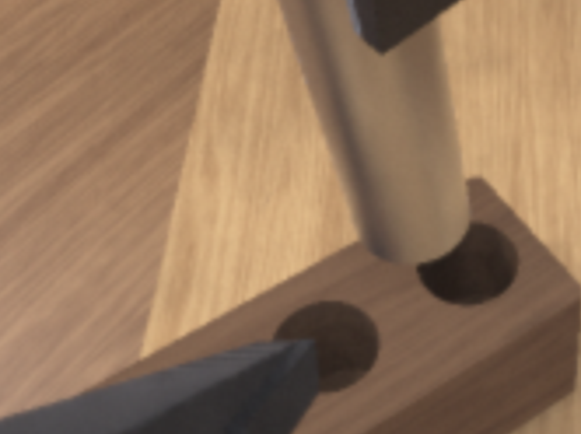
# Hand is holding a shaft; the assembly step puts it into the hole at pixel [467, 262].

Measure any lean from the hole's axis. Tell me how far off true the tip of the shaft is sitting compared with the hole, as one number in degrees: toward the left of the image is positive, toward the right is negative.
-3°
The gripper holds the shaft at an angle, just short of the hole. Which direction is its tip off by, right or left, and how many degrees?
Right, 3 degrees
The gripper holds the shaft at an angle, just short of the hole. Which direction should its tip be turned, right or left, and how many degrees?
Left, 3 degrees
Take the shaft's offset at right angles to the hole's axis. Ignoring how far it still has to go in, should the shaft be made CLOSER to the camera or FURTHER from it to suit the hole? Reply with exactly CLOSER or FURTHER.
FURTHER
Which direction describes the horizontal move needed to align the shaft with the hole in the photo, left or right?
Right
